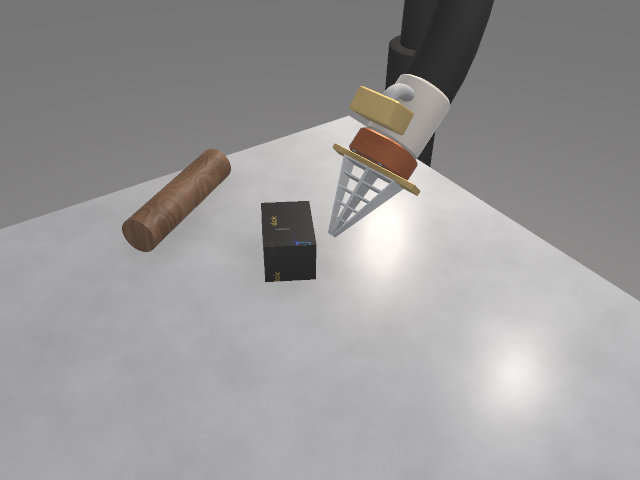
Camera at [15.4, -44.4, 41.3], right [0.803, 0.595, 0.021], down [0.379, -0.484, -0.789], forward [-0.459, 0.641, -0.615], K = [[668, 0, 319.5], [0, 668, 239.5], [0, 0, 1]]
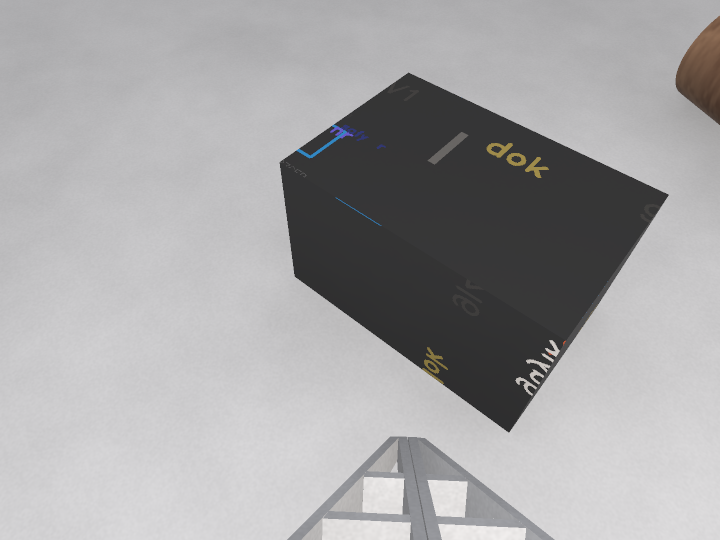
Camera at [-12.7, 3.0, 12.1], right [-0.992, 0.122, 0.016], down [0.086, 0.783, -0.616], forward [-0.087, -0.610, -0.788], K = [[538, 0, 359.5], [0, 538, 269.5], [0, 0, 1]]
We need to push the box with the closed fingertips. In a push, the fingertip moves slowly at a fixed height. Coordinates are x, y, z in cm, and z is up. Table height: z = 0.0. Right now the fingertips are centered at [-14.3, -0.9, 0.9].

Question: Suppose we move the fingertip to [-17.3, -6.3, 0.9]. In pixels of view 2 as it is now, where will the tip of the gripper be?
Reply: [478, 241]

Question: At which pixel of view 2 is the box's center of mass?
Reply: [455, 241]

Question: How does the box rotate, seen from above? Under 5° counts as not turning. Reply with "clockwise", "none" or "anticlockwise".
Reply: anticlockwise
